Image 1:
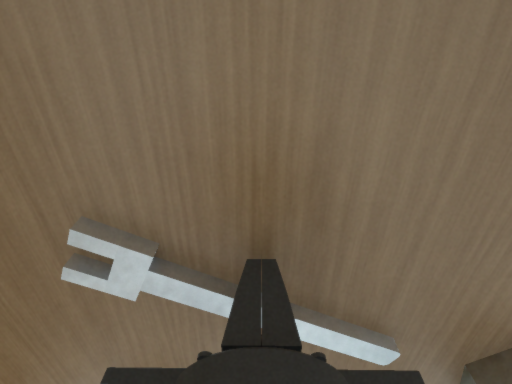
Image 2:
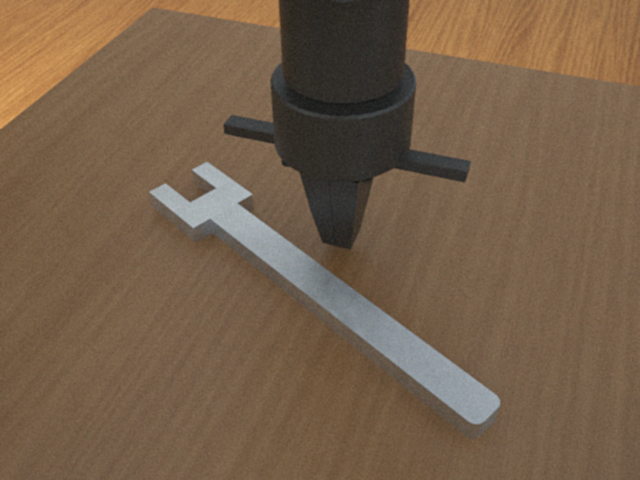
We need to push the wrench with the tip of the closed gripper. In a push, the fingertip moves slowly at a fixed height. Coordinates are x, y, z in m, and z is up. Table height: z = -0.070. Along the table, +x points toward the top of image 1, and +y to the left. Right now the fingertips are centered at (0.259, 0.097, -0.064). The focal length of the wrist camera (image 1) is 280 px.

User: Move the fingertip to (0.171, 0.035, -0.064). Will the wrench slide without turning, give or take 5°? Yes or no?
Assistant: No

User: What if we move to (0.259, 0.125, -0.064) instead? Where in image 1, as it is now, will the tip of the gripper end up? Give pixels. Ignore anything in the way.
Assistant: (206, 267)

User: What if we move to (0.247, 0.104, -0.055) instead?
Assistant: (248, 299)

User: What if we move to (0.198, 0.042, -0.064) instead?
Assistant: (349, 338)

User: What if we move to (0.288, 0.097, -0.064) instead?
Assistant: (262, 223)
